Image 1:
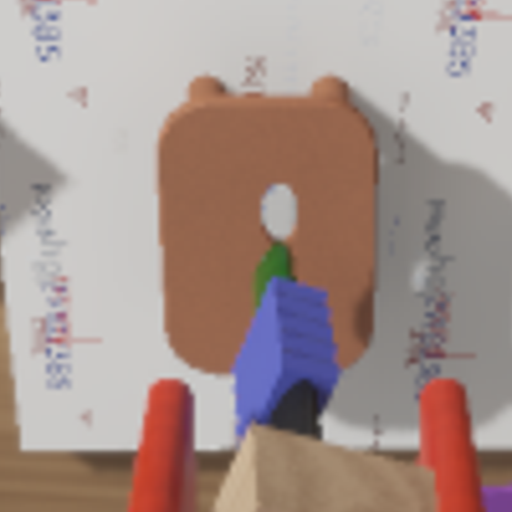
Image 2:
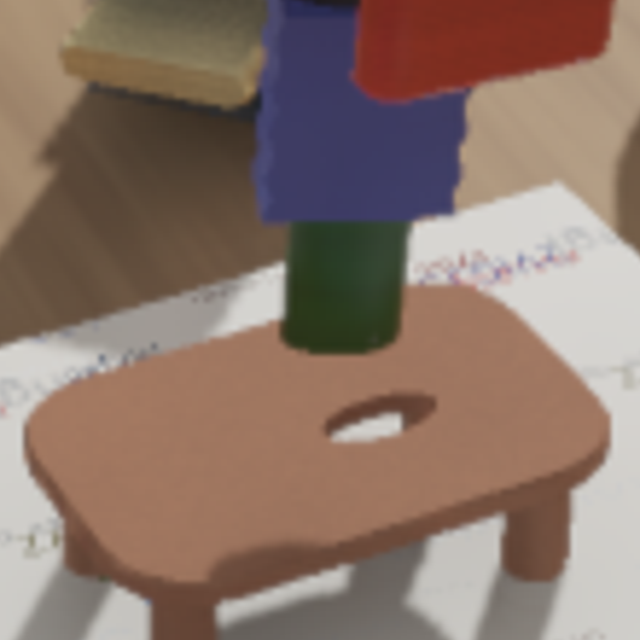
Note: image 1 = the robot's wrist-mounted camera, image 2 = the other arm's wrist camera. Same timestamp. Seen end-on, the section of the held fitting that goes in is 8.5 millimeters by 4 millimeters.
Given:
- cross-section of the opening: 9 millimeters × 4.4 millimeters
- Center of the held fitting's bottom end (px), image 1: [272, 270]
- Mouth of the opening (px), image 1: [279, 215]
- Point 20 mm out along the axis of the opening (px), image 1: [277, 313]
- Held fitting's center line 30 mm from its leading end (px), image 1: [290, 431]
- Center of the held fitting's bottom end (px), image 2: [339, 338]
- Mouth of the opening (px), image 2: [380, 416]
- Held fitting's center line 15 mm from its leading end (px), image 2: [357, 162]
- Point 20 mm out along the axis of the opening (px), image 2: [388, 178]
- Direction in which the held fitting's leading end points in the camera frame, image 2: [-0.02, 0.69, 0.72]
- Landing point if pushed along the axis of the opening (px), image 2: [337, 422]
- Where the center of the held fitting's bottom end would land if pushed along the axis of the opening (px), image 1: [273, 236]
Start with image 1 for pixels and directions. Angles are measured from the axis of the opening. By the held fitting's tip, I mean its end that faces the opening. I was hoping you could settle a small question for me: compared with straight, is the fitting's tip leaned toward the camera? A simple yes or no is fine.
No
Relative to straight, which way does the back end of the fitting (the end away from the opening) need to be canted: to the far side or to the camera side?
Far side
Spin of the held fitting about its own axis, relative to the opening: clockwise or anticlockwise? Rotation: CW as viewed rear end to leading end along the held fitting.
Clockwise
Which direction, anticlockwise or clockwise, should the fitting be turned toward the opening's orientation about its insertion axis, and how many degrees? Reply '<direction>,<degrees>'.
anticlockwise,21
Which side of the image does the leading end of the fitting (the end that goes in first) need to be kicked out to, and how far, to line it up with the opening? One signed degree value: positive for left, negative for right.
-4°
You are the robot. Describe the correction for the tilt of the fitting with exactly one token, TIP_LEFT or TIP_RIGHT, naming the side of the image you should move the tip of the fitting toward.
TIP_RIGHT
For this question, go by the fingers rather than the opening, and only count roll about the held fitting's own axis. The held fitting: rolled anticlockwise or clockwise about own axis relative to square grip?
Clockwise
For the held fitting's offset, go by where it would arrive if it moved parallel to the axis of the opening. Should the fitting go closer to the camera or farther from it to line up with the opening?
Closer
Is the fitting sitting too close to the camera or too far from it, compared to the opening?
Too far
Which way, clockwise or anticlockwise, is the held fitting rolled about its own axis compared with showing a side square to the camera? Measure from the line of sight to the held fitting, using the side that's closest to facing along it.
Clockwise
